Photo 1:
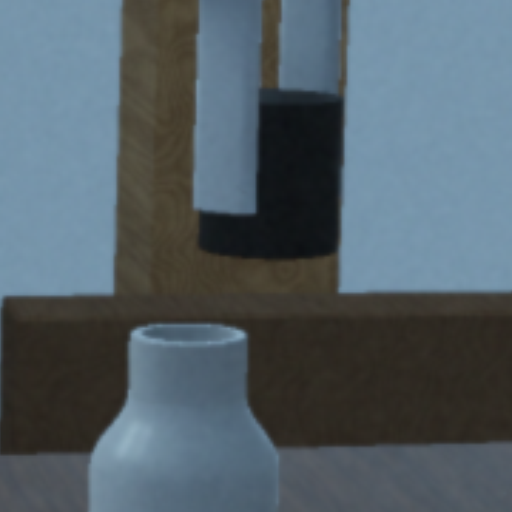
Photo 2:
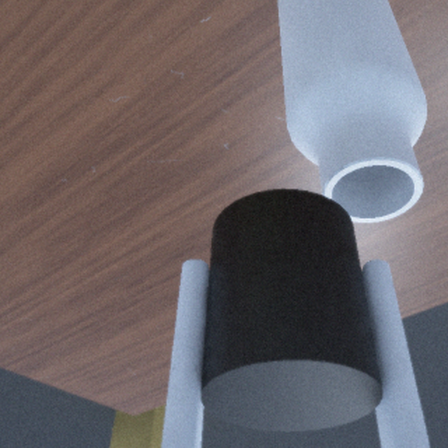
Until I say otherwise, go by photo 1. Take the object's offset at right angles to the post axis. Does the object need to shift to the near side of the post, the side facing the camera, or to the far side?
near

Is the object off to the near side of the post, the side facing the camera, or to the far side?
far

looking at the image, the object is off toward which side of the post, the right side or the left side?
the right side
